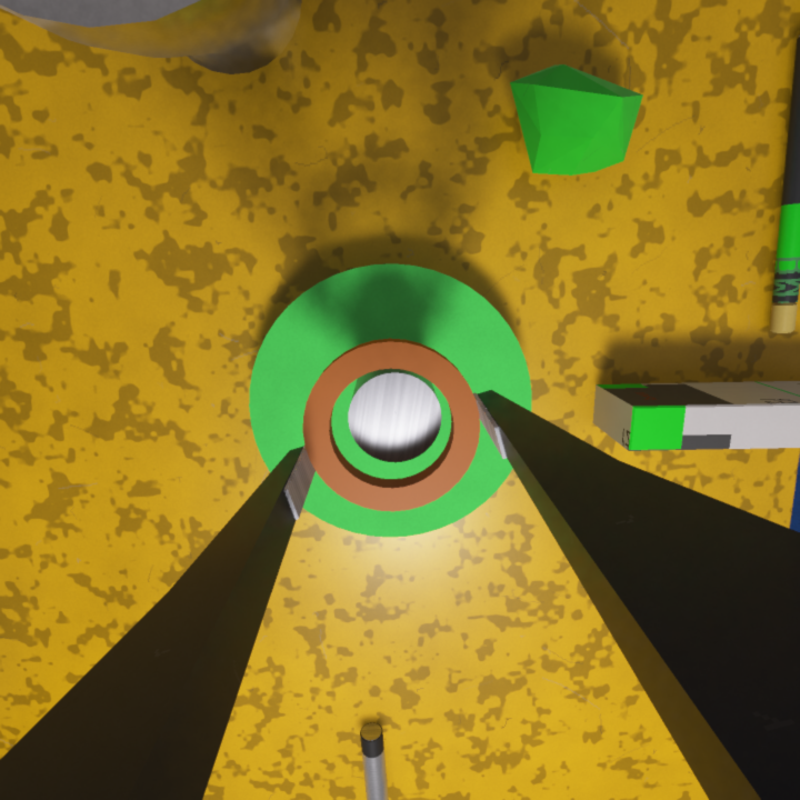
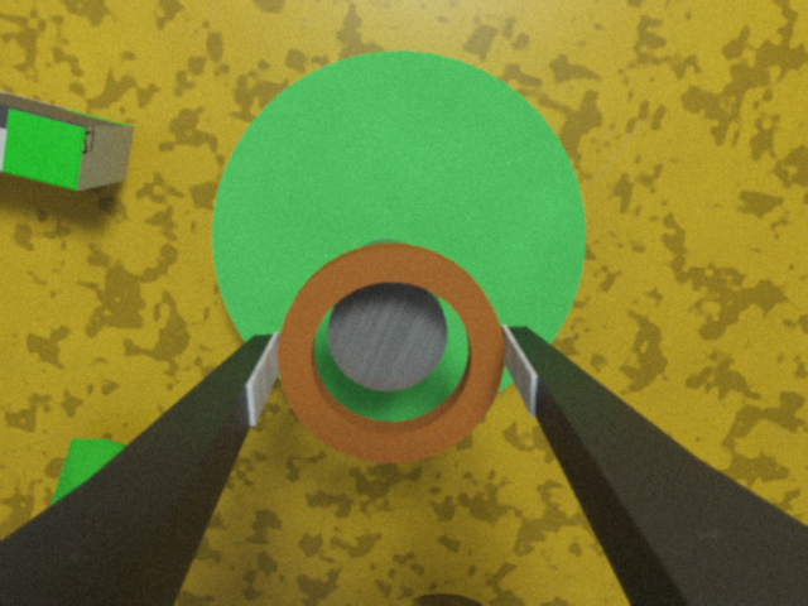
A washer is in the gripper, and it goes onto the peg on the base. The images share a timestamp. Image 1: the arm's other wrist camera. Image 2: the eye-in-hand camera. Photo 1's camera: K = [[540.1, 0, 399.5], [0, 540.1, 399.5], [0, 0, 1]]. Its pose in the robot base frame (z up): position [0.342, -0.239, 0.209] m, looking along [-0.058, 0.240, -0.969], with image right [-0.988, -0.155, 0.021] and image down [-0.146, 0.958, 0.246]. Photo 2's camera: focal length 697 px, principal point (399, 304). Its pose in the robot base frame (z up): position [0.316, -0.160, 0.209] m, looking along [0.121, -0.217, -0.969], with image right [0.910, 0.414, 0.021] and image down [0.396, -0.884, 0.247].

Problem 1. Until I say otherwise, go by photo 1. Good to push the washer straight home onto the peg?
Yes. It's lined up and straight, so slide it straight on.
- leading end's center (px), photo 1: (391, 423)
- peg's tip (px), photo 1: (395, 418)
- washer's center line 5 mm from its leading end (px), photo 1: (391, 428)
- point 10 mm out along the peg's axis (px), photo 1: (395, 429)
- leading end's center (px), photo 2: (391, 350)
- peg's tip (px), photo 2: (387, 334)
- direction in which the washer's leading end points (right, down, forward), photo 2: [-0.02, -0.25, 0.97]
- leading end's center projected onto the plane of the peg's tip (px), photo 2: (390, 339)
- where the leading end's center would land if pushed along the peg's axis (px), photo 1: (391, 415)
